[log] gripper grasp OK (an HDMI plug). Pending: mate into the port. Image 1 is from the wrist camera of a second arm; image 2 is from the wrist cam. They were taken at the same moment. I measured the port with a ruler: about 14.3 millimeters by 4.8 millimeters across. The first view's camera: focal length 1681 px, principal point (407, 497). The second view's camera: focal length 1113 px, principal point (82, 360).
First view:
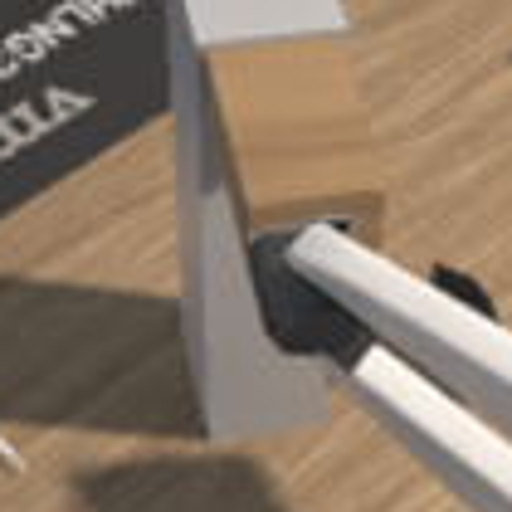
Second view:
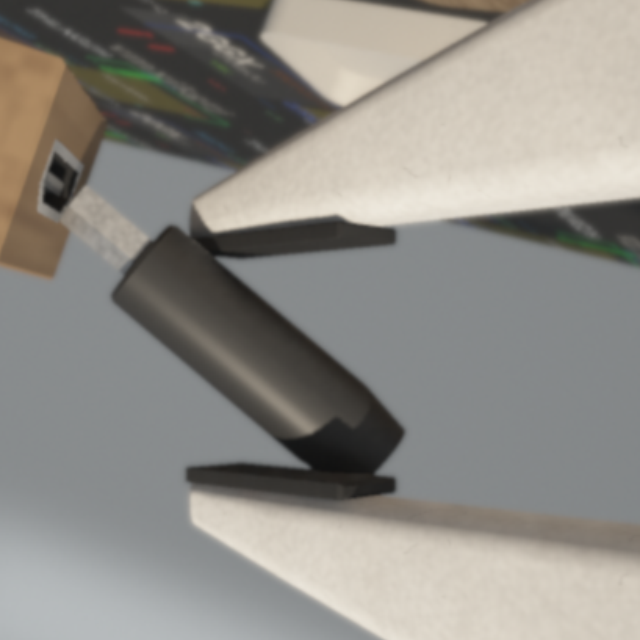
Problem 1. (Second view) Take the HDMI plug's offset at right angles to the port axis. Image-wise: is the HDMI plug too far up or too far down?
Too far down

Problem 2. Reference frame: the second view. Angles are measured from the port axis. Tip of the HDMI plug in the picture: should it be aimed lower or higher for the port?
lower

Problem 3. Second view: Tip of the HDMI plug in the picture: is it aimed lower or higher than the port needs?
higher

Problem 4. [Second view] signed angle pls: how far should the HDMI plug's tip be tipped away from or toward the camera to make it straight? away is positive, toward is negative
+2°

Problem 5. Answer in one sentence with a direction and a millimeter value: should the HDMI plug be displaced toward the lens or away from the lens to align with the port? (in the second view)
It should be displaced 7 mm toward the lens.

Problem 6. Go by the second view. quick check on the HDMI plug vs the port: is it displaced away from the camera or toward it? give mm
away from the camera, 7 mm
